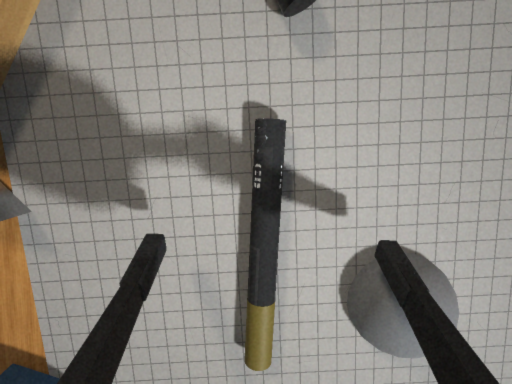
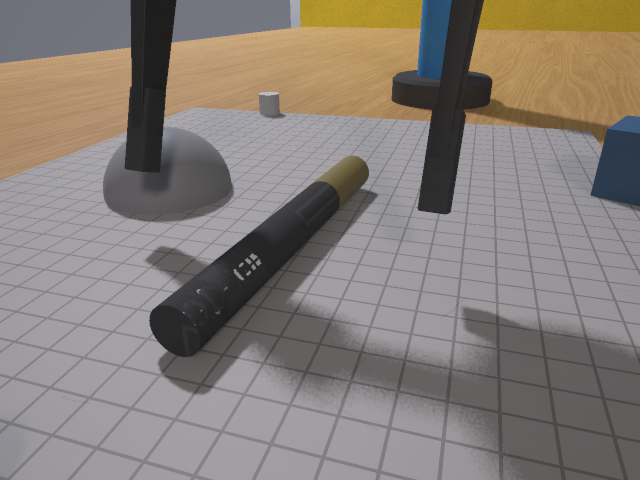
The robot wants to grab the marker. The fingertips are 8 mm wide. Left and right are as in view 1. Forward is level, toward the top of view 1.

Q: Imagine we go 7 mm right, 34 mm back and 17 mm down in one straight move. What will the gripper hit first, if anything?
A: The dome
